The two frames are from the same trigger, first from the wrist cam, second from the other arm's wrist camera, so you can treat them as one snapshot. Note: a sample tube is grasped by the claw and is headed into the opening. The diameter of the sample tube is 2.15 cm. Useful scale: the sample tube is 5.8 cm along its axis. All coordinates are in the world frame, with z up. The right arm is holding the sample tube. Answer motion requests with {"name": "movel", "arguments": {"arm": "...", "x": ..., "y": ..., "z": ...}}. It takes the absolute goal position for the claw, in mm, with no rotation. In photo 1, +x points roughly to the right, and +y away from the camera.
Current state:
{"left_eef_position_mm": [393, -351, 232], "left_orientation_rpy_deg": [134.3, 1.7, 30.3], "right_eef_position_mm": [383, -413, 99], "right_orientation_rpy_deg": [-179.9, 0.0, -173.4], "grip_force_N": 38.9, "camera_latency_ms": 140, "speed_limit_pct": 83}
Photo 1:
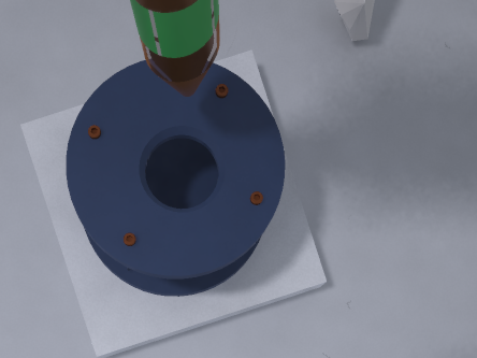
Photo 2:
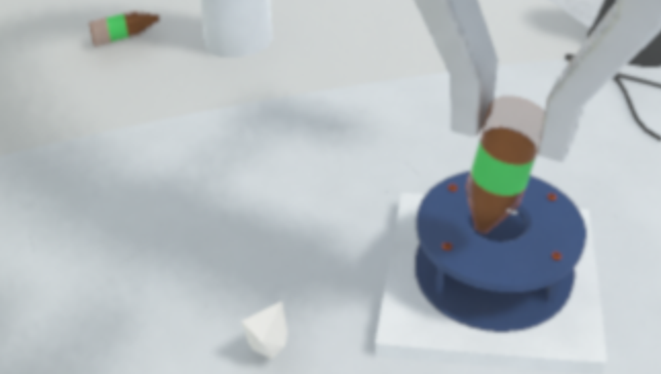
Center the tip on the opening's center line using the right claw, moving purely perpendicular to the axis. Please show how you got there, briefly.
Now at [383, -413, 99]
Move by [1, -20, 0]
x: 383 + 1 = 384
y: -413 - 20 = -433
z: 99 + 0 = 99
Final answer: {"name": "movel", "arguments": {"arm": "right", "x": 384, "y": -433, "z": 99}}
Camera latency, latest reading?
140 ms
